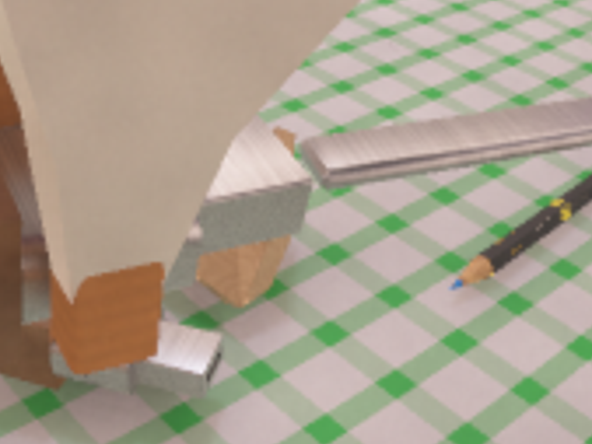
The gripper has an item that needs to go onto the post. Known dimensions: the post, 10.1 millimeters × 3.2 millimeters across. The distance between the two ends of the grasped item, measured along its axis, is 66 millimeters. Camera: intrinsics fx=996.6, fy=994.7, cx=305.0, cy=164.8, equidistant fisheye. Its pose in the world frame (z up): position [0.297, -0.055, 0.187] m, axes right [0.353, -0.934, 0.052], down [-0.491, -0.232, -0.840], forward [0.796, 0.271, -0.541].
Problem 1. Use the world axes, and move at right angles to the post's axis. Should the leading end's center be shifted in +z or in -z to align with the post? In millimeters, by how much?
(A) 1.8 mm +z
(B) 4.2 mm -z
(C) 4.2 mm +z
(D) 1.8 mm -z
A

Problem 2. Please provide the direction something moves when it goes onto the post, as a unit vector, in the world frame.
[0.66, -0.76, 0.00]

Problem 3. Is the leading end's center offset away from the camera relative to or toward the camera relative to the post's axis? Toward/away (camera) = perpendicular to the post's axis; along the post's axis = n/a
Away

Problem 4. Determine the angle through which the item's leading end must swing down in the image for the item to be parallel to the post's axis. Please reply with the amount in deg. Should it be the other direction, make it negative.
+1

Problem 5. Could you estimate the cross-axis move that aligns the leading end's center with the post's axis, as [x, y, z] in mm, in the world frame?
[-1.6, -1.4, 1.8]

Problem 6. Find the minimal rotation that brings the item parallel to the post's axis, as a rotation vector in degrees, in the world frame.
[-4, -4, -11]

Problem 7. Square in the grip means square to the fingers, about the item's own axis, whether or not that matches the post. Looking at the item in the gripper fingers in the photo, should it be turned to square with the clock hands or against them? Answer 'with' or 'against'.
against

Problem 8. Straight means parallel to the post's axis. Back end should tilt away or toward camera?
away

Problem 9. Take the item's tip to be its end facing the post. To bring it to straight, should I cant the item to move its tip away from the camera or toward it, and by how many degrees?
Tip toward the camera, 12°

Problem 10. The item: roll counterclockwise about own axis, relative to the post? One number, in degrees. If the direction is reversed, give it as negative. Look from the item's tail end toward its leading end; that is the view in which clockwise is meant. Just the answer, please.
-6

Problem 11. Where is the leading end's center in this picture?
(278,171)

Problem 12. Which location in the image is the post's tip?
(310,164)

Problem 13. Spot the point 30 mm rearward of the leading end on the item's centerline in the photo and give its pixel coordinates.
(57,212)

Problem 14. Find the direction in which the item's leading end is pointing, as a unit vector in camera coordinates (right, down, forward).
[0.85, -0.16, 0.51]

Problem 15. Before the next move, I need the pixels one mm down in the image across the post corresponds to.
7.8

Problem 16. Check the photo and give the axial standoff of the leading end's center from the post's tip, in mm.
3.4 mm

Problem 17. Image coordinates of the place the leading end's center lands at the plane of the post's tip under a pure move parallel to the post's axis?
(303,167)
